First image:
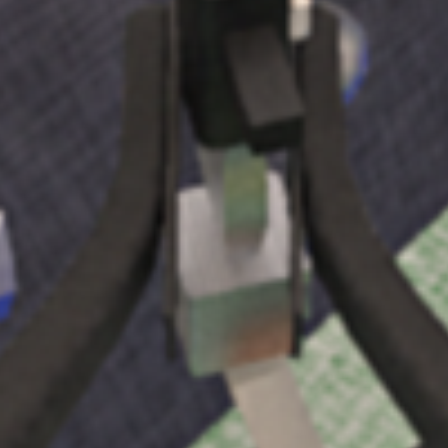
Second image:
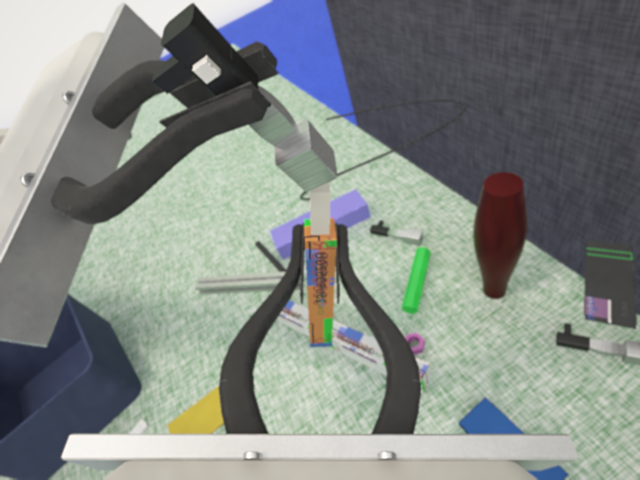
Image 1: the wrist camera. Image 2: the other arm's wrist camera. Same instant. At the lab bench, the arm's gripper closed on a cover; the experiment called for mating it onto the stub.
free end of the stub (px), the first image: (254, 361)
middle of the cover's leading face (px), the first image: (234, 315)
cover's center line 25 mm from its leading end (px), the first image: (233, 185)
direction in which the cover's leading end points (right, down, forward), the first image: [-0.01, 0.60, 0.80]
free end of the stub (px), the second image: (319, 186)
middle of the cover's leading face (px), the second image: (319, 171)
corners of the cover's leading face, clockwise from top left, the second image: (302, 164), (334, 148), (338, 178), (305, 193)
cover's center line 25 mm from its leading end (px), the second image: (274, 124)
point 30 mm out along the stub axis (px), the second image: (319, 104)
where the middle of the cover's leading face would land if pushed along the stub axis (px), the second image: (319, 185)
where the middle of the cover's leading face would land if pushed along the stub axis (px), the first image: (254, 361)

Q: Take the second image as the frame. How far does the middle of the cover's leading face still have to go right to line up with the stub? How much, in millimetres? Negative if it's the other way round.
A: 0.0

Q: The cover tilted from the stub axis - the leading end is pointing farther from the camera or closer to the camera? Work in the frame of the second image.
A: farther

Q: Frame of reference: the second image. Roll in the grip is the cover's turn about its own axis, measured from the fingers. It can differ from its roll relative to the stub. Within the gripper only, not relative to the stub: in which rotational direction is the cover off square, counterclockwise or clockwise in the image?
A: Counterclockwise

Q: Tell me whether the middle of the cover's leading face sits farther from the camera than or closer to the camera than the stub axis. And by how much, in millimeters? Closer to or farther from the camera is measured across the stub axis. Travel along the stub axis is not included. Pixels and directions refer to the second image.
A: 0.0 mm

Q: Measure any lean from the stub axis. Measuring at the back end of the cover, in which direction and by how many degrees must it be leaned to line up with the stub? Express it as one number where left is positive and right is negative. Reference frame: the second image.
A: -31°

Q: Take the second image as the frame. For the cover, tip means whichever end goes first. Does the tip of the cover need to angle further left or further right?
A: Further left

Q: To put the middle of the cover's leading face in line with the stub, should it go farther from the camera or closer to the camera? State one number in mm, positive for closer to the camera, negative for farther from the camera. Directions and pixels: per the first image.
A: 0.0
